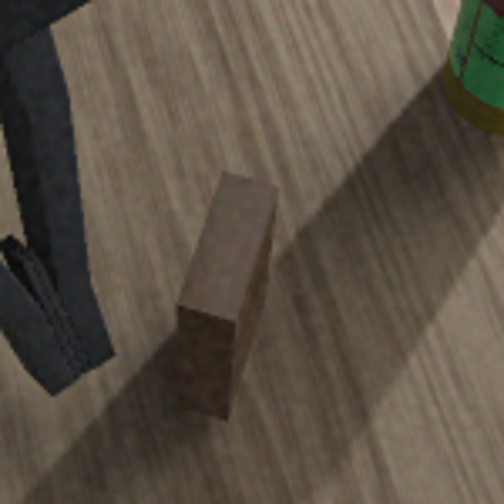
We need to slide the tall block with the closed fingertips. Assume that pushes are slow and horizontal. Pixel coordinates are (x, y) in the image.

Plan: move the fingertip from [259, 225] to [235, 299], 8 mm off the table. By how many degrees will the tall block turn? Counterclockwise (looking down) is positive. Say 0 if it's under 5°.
0
